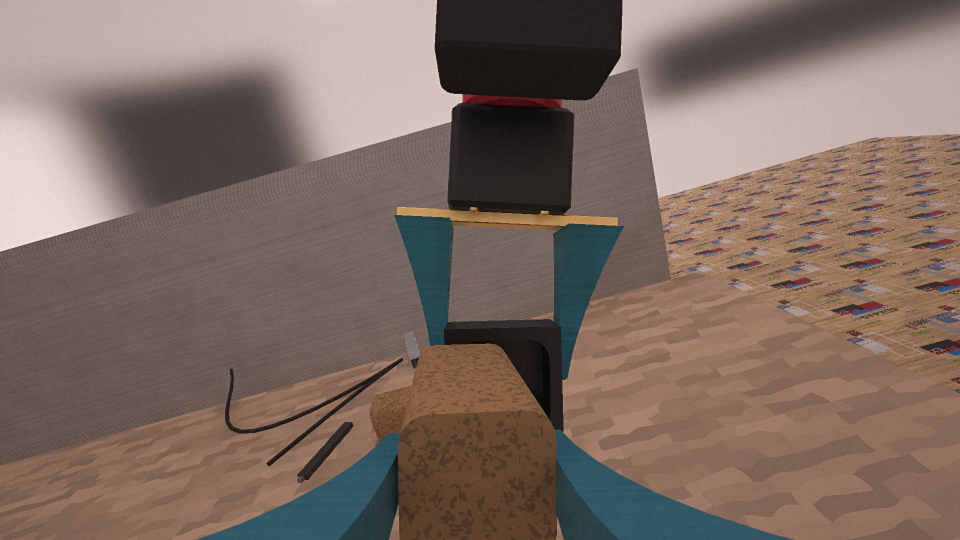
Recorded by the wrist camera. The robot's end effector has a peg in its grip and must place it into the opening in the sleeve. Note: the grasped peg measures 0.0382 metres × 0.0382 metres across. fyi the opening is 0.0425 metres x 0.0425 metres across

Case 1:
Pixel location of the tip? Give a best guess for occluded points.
(463, 388)

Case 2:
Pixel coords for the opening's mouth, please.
(504, 386)

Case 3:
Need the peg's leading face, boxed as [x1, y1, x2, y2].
[417, 343, 507, 434]

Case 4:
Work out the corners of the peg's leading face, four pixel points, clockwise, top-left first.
(417, 345), (506, 343), (507, 430), (419, 434)

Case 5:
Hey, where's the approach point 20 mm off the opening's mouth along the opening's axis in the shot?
(507, 400)

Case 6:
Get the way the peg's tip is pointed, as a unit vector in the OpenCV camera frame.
[-0.09, -0.03, 1.00]

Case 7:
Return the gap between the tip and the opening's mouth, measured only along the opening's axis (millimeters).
11.3

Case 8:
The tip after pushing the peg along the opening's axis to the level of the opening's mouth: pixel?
(463, 381)

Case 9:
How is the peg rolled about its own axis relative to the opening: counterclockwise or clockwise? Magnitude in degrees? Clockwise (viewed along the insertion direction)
1° clockwise

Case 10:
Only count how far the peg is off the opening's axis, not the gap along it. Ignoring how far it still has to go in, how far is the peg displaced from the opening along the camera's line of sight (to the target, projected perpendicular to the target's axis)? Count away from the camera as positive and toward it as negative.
-4.2 mm

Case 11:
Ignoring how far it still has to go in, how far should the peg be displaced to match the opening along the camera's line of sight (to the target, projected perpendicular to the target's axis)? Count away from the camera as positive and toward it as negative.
+4.2 mm

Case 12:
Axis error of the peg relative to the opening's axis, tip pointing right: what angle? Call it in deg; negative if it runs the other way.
-4

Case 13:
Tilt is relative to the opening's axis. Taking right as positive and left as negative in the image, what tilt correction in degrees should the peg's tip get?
4°

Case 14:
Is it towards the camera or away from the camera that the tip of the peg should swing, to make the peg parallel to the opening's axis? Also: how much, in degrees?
2° away

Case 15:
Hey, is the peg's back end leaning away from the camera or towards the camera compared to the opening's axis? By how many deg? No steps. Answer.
2° away
